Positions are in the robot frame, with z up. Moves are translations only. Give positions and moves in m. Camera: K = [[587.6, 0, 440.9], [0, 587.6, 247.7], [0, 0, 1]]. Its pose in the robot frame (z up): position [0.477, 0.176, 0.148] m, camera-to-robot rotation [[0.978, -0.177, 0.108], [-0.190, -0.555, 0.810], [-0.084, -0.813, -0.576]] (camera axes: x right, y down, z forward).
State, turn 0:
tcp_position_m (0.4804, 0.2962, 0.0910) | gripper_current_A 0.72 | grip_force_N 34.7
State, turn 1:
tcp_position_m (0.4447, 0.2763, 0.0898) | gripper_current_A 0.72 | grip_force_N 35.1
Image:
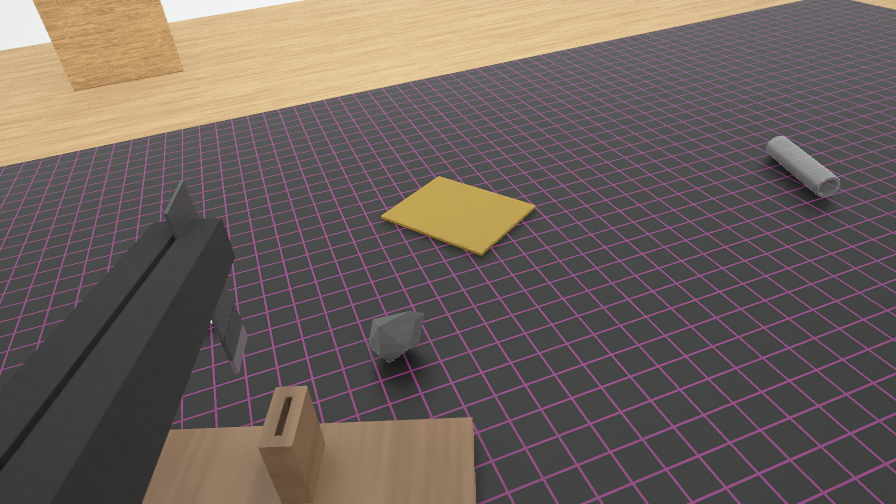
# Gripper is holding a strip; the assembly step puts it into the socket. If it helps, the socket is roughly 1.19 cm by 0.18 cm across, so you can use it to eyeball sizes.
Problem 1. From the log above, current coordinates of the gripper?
(0.4447, 0.2763, 0.0898)
